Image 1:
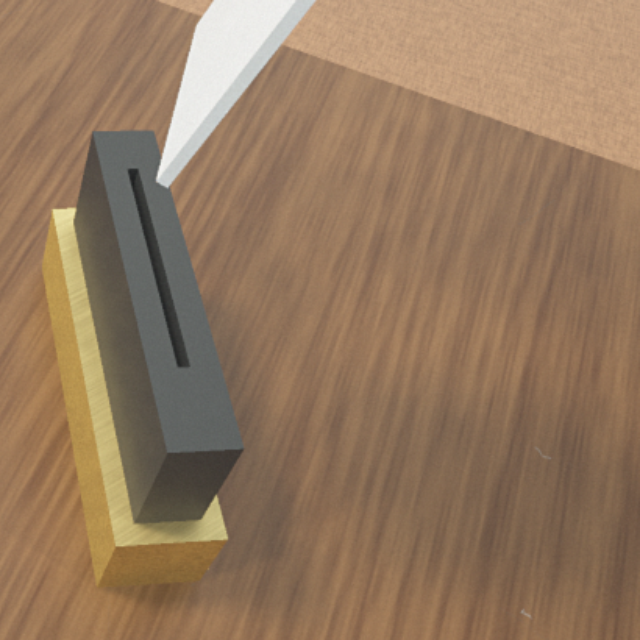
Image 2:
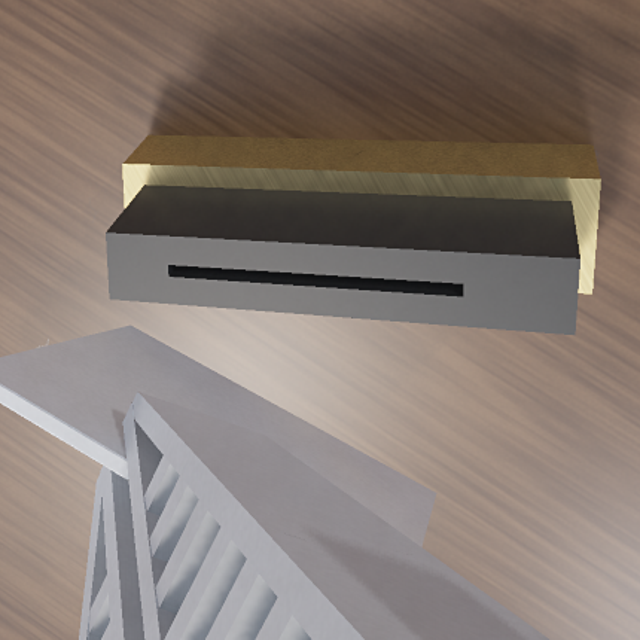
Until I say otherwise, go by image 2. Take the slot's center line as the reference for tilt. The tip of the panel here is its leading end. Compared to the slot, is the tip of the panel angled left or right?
Right.
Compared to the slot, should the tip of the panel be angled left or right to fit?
Left.
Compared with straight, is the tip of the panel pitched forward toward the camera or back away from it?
The tip is pitched back away from the camera.
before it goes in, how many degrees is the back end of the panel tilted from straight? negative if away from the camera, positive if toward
+19.2°
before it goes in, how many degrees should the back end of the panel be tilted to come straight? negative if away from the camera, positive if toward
-19.2°
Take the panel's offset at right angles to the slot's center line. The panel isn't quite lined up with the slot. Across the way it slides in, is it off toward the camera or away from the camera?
away
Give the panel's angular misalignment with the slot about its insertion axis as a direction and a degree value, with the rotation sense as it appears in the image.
clockwise 23.4 deg
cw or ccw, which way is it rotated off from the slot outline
cw
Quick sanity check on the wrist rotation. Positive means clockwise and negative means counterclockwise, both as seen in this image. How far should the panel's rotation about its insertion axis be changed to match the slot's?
-23.4°
